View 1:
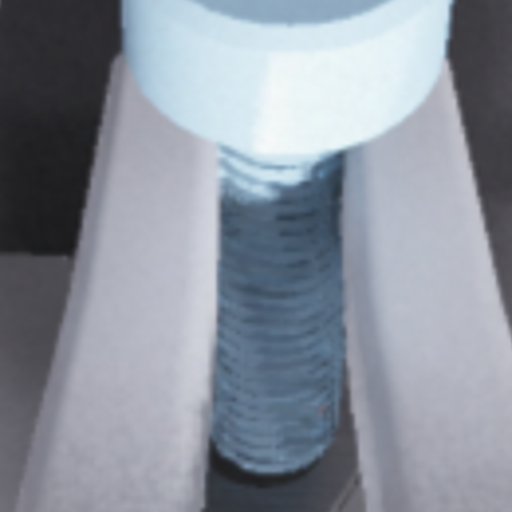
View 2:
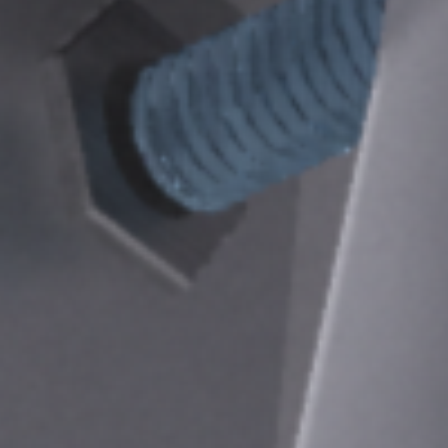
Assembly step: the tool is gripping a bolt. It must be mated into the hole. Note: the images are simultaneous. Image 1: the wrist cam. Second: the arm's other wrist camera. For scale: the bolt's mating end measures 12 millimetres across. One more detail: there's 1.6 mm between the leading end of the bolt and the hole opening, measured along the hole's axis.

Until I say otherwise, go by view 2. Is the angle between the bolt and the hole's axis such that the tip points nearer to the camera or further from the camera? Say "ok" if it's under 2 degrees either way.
further
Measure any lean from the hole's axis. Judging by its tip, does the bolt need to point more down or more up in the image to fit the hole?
up
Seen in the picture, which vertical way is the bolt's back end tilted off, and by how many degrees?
Up, 3.2°
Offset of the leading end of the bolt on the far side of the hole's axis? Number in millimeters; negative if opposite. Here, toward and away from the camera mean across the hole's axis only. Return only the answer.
0.6
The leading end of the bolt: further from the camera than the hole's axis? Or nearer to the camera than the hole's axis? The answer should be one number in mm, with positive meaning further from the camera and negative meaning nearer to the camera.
0.6
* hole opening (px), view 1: (258, 426)
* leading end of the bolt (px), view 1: (271, 417)
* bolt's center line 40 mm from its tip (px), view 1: (281, 115)
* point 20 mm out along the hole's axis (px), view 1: (282, 290)
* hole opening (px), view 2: (158, 135)
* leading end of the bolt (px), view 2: (184, 137)
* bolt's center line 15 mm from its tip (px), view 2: (342, 62)
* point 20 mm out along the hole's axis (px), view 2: (385, 46)
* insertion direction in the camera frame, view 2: [-0.85, 0.37, 0.37]
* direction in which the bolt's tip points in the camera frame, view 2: [-0.81, 0.42, 0.42]
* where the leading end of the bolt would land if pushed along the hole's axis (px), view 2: (166, 143)
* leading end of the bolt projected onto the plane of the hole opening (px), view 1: (269, 428)
